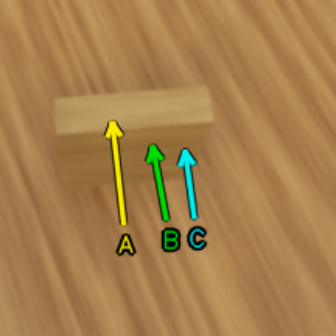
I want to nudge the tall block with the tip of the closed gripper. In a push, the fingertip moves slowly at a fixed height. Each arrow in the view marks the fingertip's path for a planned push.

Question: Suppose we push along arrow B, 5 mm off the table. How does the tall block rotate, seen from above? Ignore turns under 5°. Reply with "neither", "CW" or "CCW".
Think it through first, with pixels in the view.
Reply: The push goes from (166, 218) to (152, 147).
In the view, it goes mostly up.
The center of mass is at (127, 142). Projected to the push's height, it's at (124, 166).
The push's line passes right of the center of mass.
Pushing up, right of the center of mass, turns it counterclockwise.
Answer: CCW
